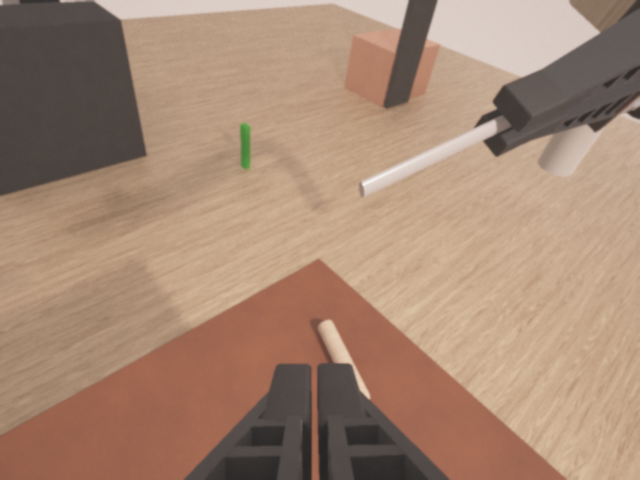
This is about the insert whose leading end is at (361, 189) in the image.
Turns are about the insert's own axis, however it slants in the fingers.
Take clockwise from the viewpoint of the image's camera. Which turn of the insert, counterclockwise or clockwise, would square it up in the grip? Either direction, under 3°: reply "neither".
Clockwise
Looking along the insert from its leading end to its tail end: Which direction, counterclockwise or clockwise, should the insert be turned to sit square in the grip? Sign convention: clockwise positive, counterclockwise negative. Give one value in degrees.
21
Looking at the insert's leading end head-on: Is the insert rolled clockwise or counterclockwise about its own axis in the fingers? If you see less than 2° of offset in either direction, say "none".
Counterclockwise
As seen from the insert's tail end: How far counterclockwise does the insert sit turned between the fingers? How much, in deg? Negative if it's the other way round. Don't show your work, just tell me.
-21
